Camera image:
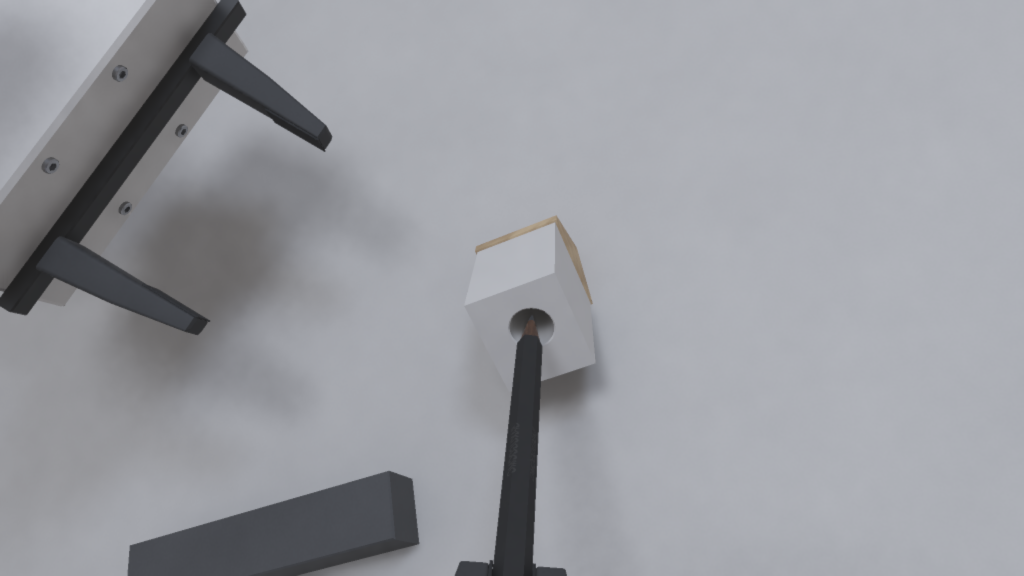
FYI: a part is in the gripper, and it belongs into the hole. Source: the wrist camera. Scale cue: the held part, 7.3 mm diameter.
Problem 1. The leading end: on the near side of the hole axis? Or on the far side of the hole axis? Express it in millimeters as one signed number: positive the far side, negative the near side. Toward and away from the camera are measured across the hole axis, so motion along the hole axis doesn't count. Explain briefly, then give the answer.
Leading end at (531, 316), hole at (531, 328)
Gap along the axis ≈ 2.0 mm
Pushed straight in, it lands at (532, 313)
Its miss has a component of 15.3 px to the near side
Scale that way ≈ 2.85 px/mm
Offset = 15.3 / 2.85 = 5.4 mm
Answer: -5.4
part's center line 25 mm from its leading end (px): (528, 361)
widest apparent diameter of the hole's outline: 45 px
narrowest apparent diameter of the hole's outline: 38 px
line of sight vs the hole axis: 30°
